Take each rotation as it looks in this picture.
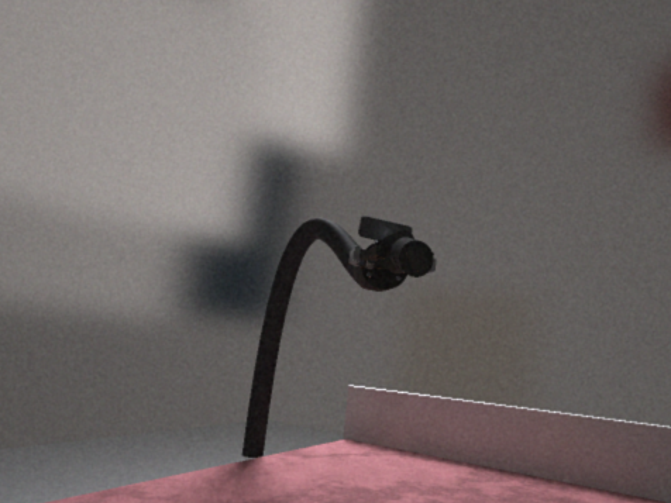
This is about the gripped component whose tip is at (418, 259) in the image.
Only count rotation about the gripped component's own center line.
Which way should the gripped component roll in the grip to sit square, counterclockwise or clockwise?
clockwise
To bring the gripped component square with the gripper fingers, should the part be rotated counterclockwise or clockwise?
clockwise
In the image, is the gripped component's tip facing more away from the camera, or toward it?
toward
